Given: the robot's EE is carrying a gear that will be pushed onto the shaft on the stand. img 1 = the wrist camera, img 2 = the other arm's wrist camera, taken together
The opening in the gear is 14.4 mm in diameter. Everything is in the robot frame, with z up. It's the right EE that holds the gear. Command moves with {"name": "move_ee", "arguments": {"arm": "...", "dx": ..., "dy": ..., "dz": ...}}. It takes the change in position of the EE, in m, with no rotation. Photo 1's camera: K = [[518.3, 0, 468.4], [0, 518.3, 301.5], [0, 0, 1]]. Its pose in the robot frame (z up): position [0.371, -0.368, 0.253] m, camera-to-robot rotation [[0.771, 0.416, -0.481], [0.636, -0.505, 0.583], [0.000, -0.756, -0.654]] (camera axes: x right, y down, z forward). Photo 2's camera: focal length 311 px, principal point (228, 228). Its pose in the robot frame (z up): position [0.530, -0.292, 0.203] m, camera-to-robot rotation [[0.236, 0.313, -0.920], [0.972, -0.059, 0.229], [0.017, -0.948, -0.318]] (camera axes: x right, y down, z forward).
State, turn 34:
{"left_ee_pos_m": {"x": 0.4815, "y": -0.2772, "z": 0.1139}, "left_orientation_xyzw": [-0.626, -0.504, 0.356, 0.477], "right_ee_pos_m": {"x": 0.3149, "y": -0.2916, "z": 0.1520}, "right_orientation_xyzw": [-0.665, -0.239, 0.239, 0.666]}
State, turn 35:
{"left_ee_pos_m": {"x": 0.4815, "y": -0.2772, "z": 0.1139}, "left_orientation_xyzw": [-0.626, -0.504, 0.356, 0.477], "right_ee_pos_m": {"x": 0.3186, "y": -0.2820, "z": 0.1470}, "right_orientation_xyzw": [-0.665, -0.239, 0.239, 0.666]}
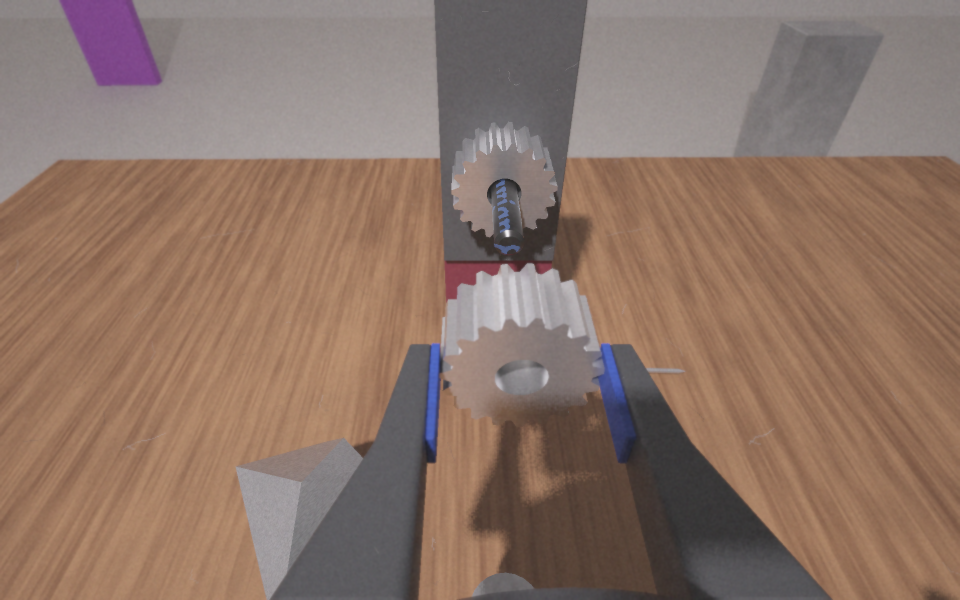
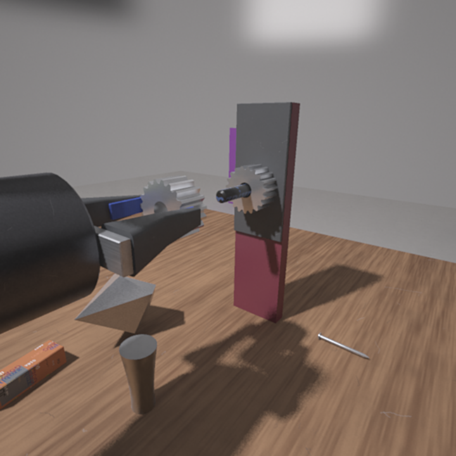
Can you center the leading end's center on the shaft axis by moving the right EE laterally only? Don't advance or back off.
{"name": "move_ee", "arguments": {"arm": "right", "dx": 0.0004, "dy": 0.0004, "dz": -0.0007}}
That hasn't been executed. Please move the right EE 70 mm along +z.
{"name": "move_ee", "arguments": {"arm": "right", "dx": 0.0000, "dy": 0.0000, "dz": 0.0700}}
